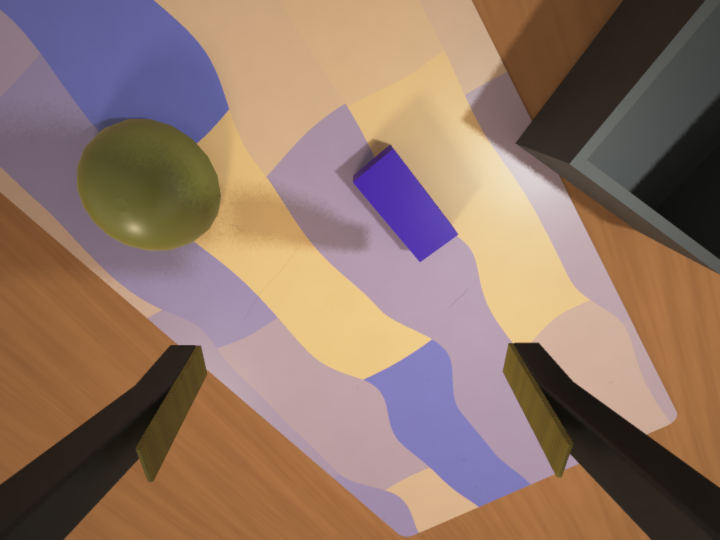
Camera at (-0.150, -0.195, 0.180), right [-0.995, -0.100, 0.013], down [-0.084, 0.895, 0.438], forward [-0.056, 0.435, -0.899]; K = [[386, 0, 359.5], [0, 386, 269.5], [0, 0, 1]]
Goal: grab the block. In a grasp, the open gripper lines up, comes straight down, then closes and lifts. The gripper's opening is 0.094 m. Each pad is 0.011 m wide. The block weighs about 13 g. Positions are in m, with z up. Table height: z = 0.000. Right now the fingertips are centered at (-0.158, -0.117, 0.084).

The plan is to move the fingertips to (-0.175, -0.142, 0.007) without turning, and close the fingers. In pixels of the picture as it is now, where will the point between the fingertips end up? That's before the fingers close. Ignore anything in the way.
(396, 213)

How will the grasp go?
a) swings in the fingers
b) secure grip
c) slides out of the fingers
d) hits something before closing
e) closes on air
b

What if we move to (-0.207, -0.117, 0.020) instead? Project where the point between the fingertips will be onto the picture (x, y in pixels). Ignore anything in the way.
(458, 278)

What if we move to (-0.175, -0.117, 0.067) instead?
(403, 331)

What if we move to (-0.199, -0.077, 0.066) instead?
(446, 417)

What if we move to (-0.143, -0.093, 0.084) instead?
(304, 411)

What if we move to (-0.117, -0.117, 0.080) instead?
(224, 342)

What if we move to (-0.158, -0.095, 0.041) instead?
(350, 335)

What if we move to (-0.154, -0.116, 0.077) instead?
(343, 347)
